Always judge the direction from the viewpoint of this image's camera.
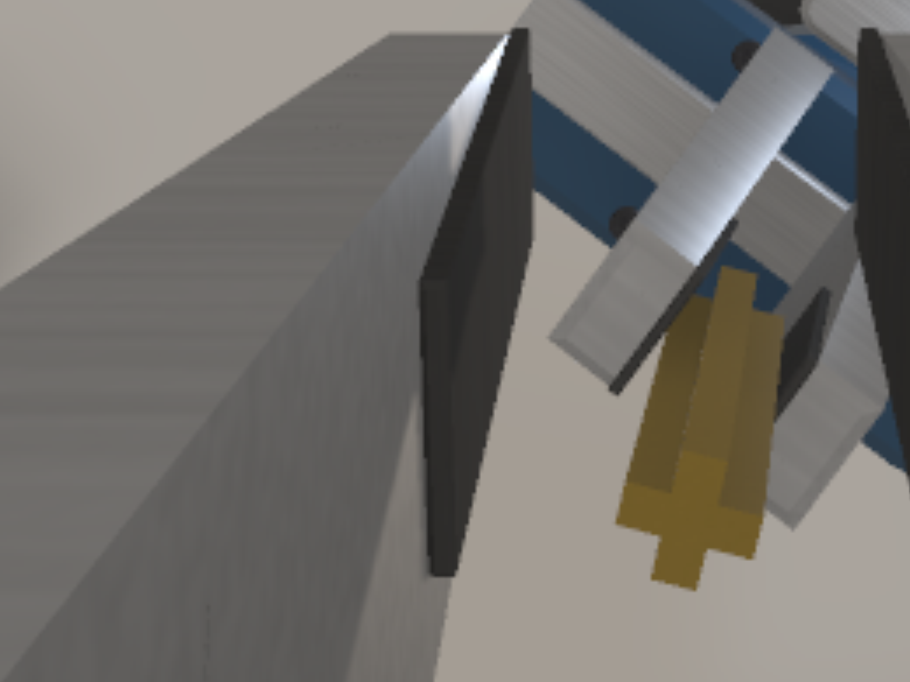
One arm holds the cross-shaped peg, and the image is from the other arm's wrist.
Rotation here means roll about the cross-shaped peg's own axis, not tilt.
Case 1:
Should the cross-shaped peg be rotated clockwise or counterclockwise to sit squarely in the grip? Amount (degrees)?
22 degrees clockwise
